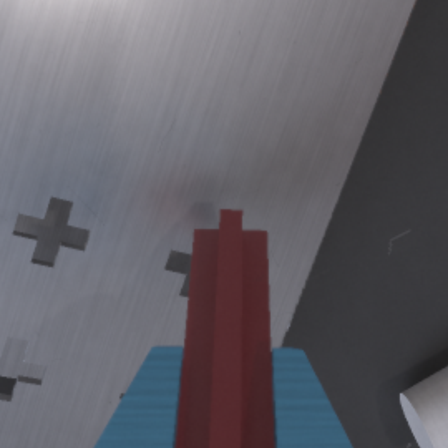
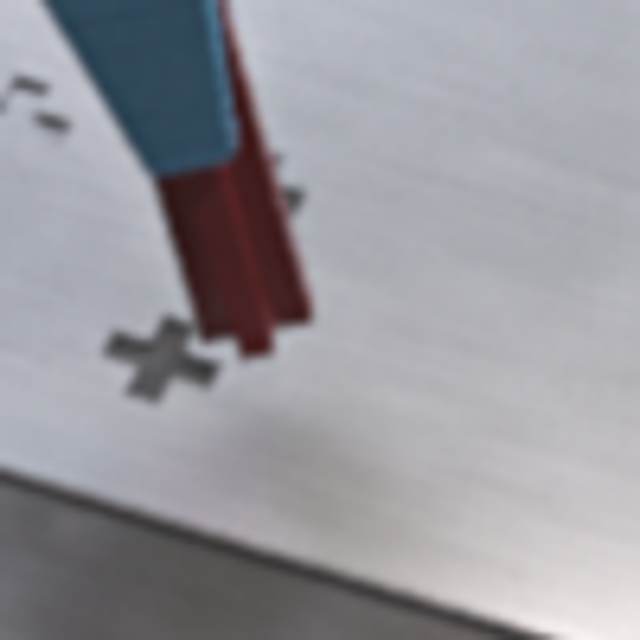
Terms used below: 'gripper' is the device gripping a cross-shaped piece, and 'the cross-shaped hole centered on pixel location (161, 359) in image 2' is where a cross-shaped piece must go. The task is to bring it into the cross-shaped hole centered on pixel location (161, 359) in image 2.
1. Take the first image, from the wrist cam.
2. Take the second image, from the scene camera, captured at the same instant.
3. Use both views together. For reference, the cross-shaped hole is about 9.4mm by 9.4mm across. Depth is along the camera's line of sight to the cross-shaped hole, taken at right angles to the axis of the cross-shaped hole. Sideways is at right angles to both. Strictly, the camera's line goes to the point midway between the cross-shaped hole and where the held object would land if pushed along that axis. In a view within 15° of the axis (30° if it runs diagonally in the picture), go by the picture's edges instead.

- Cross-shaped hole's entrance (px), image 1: (200, 267)
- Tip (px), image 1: (230, 237)
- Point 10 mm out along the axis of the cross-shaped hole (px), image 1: (213, 300)
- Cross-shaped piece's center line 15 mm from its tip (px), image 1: (228, 326)
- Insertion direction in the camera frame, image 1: [-0.24, -0.29, 0.93]
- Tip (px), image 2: (258, 324)
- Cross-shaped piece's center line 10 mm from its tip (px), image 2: (227, 222)
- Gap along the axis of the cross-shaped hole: 7.5 mm
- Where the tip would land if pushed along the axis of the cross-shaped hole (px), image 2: (251, 387)
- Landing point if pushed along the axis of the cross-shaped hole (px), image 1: (219, 216)
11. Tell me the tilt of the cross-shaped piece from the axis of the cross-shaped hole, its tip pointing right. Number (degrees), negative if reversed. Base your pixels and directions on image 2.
19
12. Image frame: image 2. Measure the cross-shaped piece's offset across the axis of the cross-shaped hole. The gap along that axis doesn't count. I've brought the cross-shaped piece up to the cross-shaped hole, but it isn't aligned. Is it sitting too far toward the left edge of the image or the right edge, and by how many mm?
The right edge, 7.4 mm
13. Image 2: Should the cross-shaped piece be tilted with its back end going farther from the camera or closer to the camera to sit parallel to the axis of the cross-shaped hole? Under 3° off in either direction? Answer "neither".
Closer
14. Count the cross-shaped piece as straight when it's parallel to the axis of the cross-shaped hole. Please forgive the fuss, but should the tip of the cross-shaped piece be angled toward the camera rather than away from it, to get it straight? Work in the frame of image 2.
No
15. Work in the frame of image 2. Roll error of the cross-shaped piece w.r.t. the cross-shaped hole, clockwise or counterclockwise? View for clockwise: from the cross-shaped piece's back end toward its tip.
Counterclockwise
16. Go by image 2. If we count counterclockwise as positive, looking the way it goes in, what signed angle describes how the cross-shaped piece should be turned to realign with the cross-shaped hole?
-20°
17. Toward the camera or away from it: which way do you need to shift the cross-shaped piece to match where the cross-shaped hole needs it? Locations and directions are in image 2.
Away
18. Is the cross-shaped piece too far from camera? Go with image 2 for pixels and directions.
No
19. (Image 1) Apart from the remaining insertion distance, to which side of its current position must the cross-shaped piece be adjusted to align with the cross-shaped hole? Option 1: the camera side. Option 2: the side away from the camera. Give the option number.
2
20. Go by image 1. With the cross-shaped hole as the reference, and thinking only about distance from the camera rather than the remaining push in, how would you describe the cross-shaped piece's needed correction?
Further from the camera
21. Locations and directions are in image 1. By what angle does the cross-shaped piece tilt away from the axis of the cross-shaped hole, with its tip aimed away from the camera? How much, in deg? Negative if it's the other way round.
-12
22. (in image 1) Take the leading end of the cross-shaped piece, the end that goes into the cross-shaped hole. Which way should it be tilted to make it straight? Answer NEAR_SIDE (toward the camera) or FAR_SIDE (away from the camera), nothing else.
FAR_SIDE
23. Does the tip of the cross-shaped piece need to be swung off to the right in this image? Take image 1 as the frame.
No.
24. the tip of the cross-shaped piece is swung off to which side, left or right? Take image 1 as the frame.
right
